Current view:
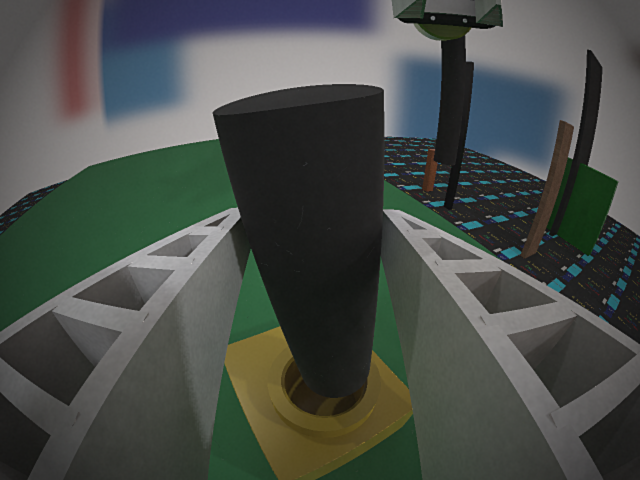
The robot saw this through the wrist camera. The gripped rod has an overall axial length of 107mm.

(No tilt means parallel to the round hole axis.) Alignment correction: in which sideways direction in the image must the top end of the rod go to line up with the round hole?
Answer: Right
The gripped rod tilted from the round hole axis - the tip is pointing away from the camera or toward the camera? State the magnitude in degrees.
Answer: 7.5 degrees away
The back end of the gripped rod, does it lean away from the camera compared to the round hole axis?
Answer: No
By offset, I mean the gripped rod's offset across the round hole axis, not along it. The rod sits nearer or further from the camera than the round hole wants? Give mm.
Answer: Further, 5.1 mm.
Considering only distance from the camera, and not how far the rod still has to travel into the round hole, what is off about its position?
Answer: It is too far from the camera
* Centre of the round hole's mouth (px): (324, 378)
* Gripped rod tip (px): (335, 365)
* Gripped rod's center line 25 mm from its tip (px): (331, 339)
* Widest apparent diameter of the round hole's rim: 80 px
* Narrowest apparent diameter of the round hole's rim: 67 px
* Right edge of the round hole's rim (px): (364, 380)
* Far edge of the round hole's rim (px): (326, 347)
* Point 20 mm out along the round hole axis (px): (325, 355)
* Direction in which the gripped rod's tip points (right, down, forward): [0.09, 0.79, 0.61]
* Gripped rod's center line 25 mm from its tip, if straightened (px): (338, 332)
